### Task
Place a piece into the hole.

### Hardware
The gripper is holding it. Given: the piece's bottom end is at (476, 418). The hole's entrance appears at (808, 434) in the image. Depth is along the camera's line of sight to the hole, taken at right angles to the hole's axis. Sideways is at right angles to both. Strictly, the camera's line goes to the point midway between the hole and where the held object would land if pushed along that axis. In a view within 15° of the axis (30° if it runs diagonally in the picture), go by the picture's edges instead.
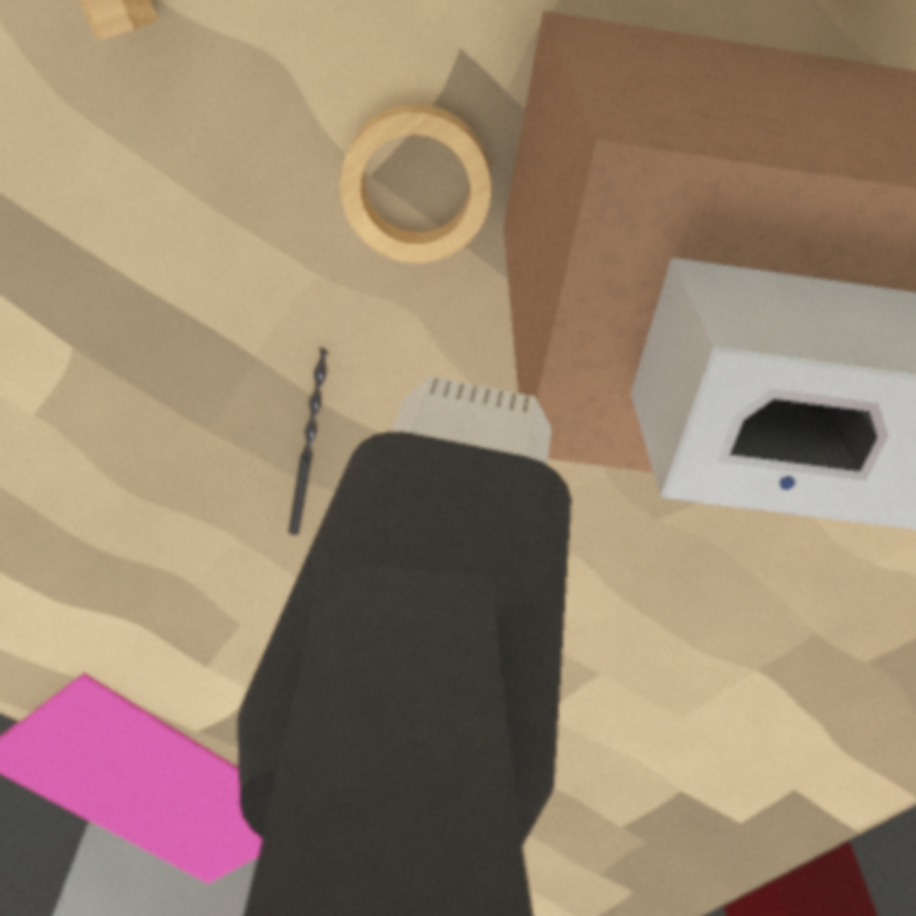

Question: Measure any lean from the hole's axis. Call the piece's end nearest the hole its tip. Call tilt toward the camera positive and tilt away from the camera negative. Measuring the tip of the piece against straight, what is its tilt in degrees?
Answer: -4°
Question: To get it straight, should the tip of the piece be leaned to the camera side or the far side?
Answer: Lean it 4° to the camera side.
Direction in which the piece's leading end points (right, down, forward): [0.15, -0.55, 0.82]
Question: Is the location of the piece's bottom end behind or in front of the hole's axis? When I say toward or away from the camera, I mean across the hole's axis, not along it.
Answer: In front
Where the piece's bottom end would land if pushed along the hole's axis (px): (475, 389)
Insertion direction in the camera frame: [0.02, -0.58, 0.81]
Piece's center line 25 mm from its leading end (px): (441, 561)
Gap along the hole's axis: 6.4 mm
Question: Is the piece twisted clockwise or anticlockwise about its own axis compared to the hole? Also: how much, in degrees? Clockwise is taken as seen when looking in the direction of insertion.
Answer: 0°
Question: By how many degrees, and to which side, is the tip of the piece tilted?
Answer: 6° to the right
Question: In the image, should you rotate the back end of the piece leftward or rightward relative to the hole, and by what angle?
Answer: Rightward, 6°
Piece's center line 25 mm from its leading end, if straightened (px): (478, 569)
